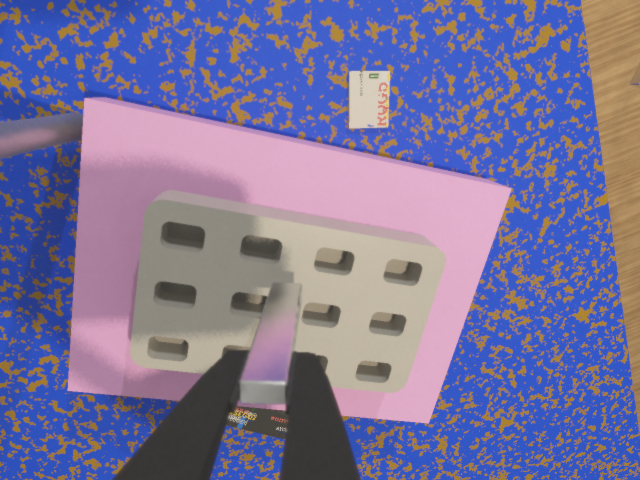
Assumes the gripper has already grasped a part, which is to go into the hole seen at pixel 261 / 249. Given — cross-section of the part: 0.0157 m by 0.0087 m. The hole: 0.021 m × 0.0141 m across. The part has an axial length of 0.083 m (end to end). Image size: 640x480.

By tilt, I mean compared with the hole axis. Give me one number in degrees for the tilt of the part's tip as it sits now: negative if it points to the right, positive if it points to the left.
-9°
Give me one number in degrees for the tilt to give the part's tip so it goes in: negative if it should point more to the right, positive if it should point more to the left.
+9°
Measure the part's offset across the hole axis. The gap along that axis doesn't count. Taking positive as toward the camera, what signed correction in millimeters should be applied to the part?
+18 mm
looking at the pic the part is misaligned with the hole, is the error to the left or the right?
to the right
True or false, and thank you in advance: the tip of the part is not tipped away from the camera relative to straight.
False
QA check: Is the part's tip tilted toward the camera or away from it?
The tip is tilted 2° away from the camera.
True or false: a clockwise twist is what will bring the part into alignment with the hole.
True
